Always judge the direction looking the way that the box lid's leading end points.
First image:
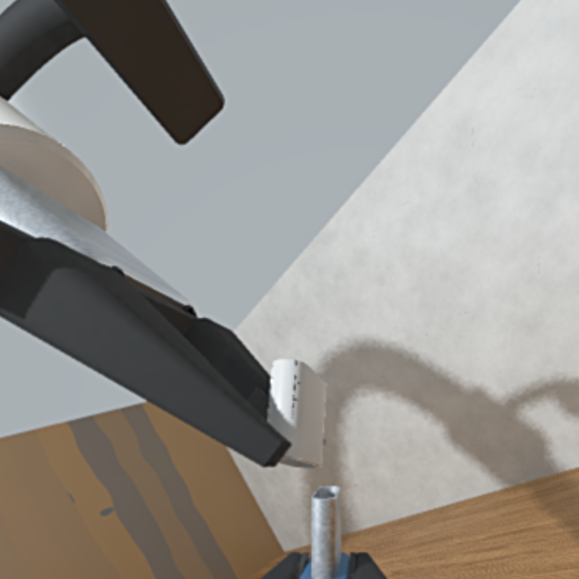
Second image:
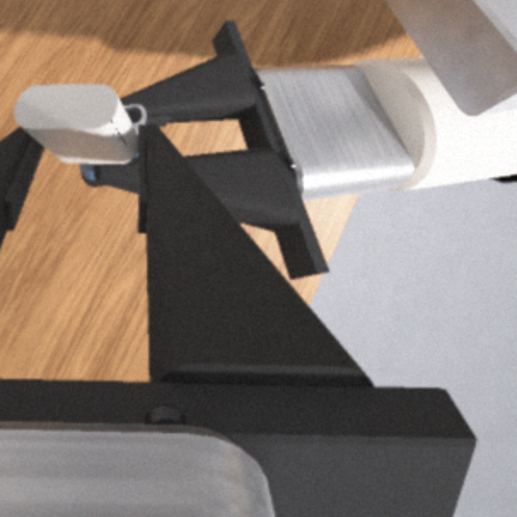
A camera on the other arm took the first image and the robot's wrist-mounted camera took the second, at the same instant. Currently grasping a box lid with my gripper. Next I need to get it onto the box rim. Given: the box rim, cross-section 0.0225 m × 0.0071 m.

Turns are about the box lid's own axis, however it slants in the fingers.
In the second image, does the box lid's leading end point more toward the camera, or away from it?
Away

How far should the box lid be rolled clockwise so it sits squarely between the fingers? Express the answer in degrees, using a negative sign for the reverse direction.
-3

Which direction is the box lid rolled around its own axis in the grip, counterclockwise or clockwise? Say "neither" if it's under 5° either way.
neither
